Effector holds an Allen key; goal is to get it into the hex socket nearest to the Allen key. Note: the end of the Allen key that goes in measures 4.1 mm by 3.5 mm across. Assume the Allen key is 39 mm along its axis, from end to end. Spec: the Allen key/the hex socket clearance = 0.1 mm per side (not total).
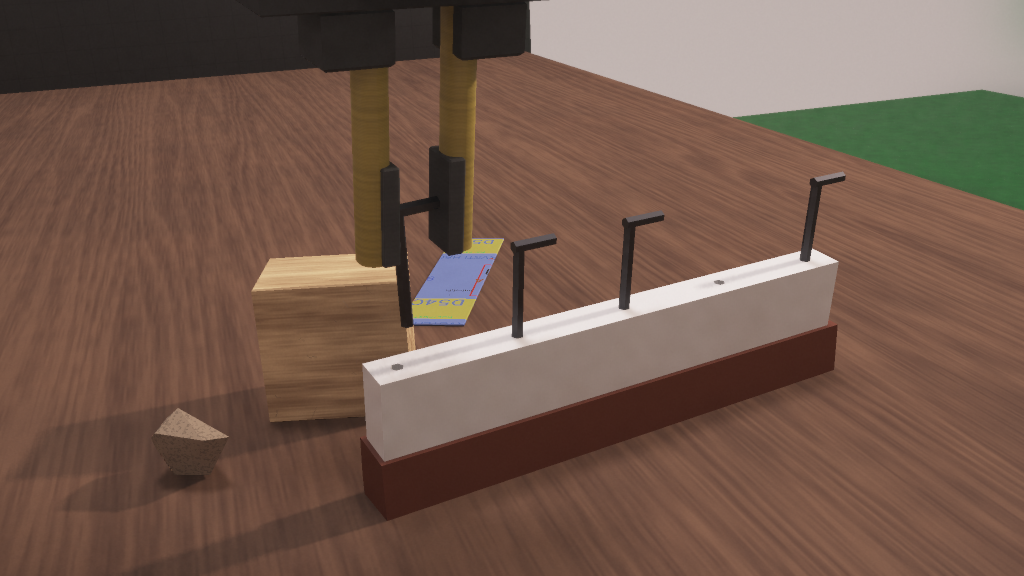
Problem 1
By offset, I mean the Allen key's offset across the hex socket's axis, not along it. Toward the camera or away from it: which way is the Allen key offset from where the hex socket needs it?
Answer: Toward
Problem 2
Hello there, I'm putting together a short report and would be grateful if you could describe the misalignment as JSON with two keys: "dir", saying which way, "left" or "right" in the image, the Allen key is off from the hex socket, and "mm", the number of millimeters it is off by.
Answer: {"dir": "right", "mm": 4}
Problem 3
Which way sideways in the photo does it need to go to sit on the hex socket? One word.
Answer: left
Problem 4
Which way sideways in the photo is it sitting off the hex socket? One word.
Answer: right
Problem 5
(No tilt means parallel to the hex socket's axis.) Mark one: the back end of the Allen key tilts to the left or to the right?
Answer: left
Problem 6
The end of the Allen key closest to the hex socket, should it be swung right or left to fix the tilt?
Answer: It should be swung left.
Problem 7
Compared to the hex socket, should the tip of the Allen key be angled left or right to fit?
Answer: Left.
